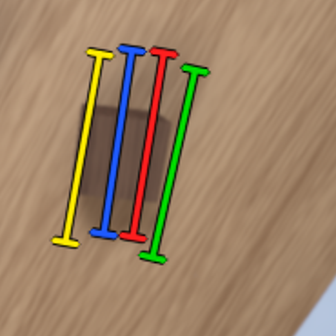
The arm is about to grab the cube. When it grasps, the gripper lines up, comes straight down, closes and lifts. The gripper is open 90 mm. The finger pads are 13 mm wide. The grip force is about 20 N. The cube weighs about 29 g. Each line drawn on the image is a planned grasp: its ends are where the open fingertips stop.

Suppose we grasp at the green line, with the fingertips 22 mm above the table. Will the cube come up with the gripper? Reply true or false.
false
